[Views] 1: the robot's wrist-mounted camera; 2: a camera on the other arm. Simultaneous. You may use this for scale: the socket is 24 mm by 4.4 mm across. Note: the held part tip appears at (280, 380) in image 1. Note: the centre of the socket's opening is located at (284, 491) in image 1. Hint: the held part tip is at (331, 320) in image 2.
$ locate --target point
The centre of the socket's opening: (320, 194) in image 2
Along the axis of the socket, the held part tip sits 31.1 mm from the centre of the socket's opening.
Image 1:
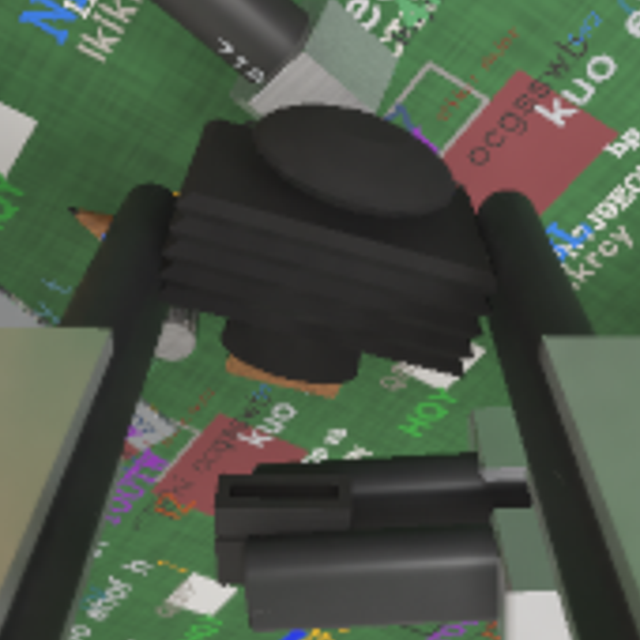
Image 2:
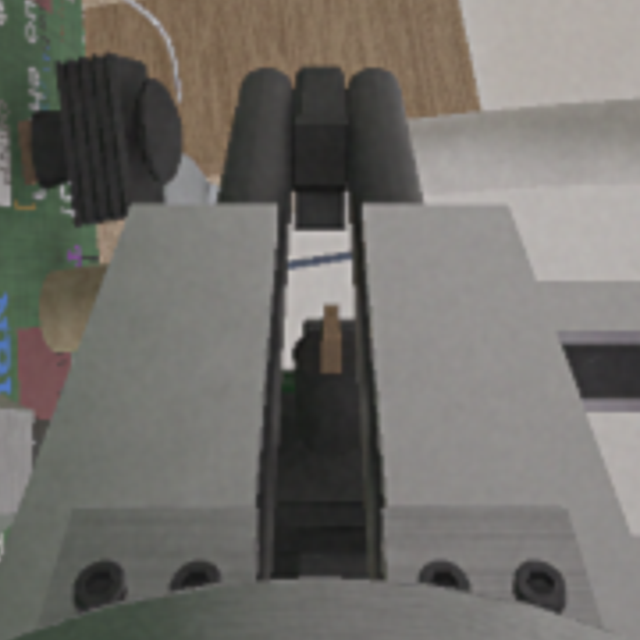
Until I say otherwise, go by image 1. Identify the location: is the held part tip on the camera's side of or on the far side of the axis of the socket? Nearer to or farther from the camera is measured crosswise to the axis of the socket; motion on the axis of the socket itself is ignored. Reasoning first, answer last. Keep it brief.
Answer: Image 1: tip at (280, 380), socket at (284, 491)
Image 2: tip at (331, 320), socket at (320, 194)
Let g be the gap along the axis, d the offset away from image 1's camera, and s the offset to the right in image 1
s ≈ -0.7 mm
In image 1 it looks 21.4 mm out along the axis: 0.74 g + 0.67 d = 21.4
In image 2 it looks 2.5 mm across the axis (right is positive): -1.0 d - 0.06 s = 2.5
Solving: g = 31.1 mm, d = -2.5 mm
Answer: camera's side
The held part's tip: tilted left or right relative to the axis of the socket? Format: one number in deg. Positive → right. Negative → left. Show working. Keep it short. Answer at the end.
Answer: Tip at (280, 380)
50 mm back along its center line: (352, 165)
If it were straight, that would be at (279, 154)
The difference has a component of 72.7 px right
At about 5.37 px/mm, that's 72.7 / 5.37 = 13.5 mm
Its tail end leans asin(13.5 / 50) = 16° that way, so its tip points left
Answer: -16
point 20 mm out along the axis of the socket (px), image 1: (284, 416)
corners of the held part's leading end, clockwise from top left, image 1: (229, 361), (332, 387), (332, 398), (227, 372)
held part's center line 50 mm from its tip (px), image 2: (331, 544)
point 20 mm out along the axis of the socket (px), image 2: (320, 277)
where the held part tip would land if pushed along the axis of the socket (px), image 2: (331, 193)
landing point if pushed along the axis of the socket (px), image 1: (281, 499)
